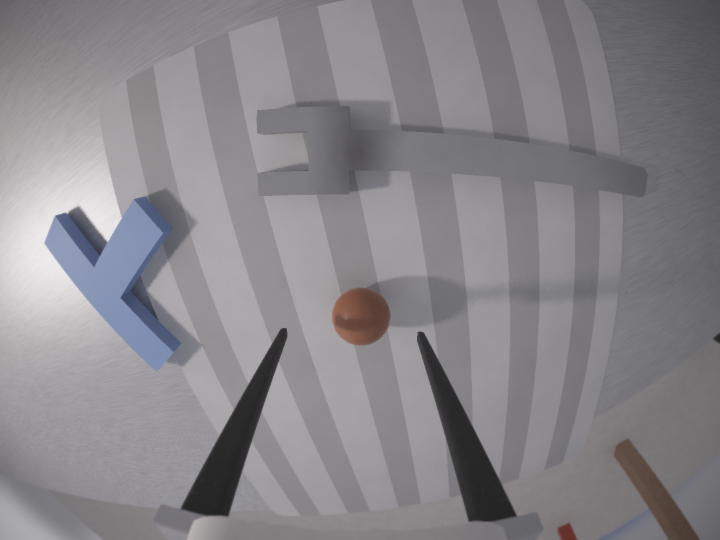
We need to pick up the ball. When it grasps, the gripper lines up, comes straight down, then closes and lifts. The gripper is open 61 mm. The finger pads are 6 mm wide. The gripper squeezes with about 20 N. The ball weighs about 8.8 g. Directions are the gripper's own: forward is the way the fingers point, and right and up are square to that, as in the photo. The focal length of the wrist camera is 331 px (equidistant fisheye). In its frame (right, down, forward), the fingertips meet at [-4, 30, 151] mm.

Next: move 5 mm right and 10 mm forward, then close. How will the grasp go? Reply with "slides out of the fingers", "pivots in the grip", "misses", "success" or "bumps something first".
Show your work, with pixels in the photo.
Open fingertips: [300, 323] and [423, 325]
Their height above the table: 26 mm
Way in: clear.
The fingers overlap it by 5 mm from their tips.
They meet a corner or a slope.
That's too steep for friction to hold.
Answer: slides out of the fingers

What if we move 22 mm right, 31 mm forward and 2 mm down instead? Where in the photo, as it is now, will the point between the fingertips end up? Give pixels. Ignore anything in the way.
[392, 311]

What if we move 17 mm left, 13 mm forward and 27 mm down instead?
[320, 364]
